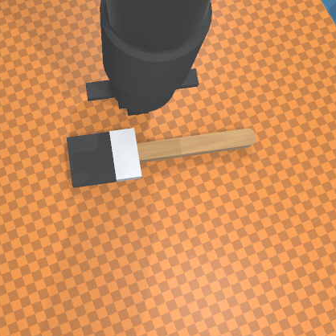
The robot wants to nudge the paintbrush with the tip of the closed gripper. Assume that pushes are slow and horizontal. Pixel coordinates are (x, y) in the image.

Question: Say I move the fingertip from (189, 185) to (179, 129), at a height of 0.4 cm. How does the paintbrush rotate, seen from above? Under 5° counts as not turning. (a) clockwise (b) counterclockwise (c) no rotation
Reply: b
